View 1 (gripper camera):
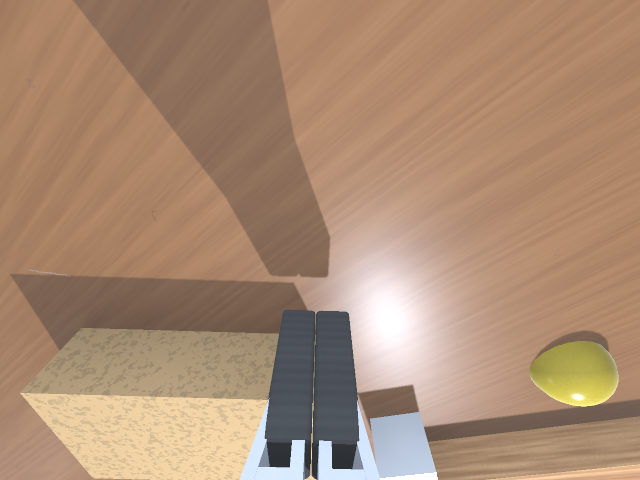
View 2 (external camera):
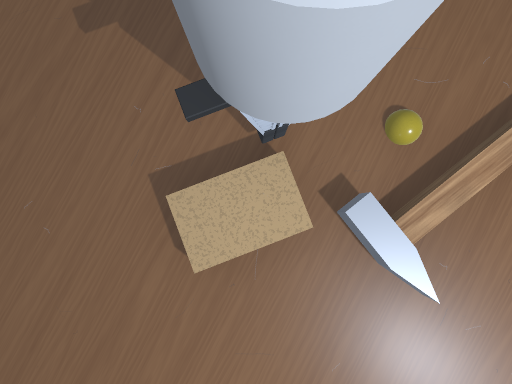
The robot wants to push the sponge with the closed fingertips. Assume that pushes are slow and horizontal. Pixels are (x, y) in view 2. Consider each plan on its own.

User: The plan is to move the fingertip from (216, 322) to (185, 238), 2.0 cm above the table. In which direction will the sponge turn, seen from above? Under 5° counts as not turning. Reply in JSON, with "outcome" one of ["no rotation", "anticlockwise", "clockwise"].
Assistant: {"outcome": "clockwise"}

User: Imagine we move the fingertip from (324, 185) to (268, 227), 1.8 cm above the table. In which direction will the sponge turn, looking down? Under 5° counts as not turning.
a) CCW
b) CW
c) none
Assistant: b

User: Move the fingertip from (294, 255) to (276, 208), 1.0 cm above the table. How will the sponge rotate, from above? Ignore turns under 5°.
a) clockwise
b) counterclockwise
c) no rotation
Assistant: b

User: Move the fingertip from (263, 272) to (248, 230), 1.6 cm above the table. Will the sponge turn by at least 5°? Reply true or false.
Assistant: false

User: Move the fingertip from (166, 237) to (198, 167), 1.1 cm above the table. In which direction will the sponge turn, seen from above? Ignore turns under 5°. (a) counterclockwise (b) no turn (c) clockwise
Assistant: c

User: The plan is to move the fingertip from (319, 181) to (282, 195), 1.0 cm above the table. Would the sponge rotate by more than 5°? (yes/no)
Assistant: no

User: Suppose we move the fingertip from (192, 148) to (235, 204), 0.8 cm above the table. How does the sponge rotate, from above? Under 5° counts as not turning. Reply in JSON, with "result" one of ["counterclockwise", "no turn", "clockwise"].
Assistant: {"result": "no turn"}

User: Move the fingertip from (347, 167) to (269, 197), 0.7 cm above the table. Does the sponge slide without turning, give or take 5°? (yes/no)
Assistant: yes

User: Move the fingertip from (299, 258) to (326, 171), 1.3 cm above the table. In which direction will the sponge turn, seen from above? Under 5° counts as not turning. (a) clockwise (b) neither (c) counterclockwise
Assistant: c

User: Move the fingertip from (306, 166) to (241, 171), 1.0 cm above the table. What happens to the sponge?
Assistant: It slides, and turns counterclockwise by about 25° (seen from above).

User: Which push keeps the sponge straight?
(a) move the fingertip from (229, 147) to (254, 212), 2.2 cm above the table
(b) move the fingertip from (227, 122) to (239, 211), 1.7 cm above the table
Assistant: (b)

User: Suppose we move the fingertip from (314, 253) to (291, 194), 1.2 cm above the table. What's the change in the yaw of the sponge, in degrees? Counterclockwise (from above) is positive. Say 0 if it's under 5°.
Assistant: 28

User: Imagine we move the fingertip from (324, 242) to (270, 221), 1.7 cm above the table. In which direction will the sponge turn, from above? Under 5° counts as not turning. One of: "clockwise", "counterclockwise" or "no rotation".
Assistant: counterclockwise
